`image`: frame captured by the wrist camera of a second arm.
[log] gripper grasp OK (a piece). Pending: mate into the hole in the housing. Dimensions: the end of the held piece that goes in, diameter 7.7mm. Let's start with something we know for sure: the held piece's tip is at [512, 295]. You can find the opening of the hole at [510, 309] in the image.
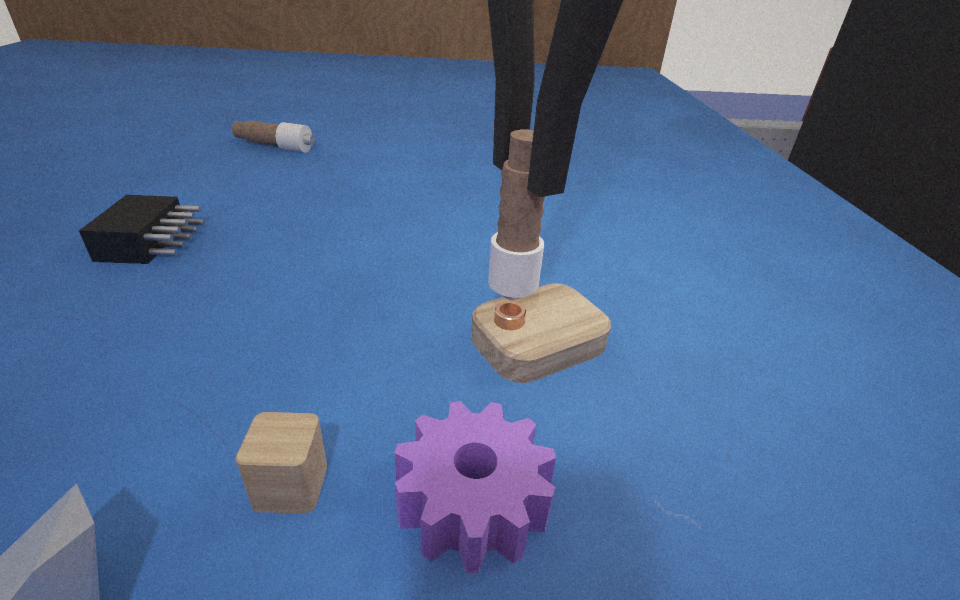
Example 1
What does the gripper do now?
It's lined up and straight, so push it straight in.
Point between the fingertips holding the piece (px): [526, 177]
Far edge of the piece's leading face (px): [512, 289]
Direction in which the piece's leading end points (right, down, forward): [-0.05, 0.82, 0.57]
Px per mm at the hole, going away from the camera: 1.5
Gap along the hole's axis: 7 mm
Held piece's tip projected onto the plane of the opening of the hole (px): [510, 309]
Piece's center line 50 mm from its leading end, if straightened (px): [525, 171]
